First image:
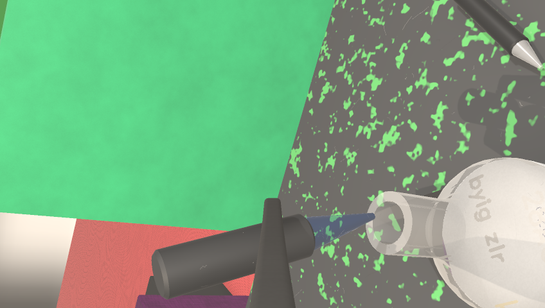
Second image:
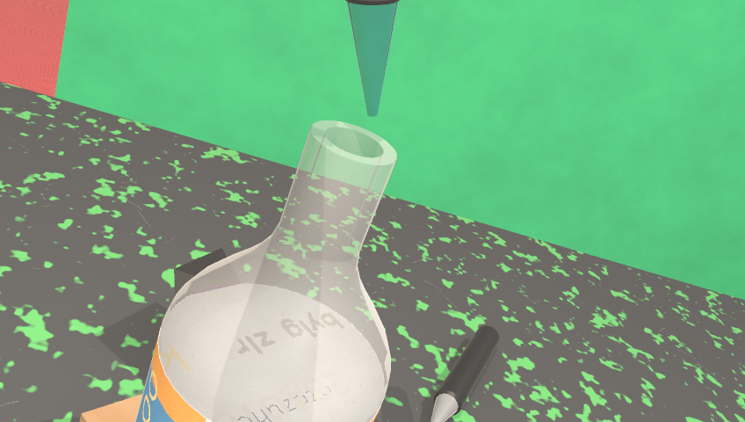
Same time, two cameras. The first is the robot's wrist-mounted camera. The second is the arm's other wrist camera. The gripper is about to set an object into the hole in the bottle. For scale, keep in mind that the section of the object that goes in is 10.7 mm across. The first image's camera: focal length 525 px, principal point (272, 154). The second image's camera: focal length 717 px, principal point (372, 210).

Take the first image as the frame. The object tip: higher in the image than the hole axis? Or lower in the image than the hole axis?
higher
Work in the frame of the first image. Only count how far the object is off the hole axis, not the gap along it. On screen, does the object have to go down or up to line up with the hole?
Down
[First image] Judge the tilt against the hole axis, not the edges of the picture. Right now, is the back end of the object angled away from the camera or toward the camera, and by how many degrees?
Away from the camera, 7 degrees
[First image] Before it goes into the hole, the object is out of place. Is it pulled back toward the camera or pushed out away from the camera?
Pulled back
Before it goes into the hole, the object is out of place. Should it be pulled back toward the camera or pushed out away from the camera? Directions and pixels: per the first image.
Pushed out
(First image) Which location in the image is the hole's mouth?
(387, 222)
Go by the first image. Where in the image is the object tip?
(373, 216)
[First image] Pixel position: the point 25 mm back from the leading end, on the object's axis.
(306, 234)
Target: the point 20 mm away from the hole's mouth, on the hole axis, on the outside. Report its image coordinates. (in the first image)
(341, 217)
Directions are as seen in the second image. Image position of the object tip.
(372, 115)
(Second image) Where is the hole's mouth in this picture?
(354, 141)
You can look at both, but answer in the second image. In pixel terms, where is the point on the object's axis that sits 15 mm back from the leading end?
(372, 48)
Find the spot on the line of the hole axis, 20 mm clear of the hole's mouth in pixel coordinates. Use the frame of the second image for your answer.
(384, 60)
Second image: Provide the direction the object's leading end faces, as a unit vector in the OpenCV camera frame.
[0.00, 0.88, 0.47]
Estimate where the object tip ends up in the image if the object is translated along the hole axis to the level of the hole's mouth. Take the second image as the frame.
(361, 144)
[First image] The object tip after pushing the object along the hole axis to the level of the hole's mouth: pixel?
(389, 218)
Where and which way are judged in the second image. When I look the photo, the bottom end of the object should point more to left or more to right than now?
left
